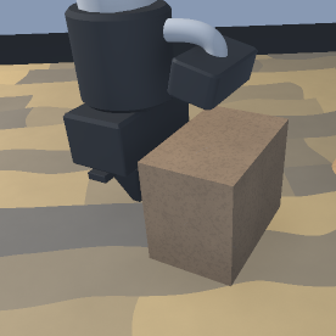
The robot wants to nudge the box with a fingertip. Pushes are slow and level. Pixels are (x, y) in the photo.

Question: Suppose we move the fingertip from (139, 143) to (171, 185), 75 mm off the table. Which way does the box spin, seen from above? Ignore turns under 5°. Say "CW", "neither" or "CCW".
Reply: CCW
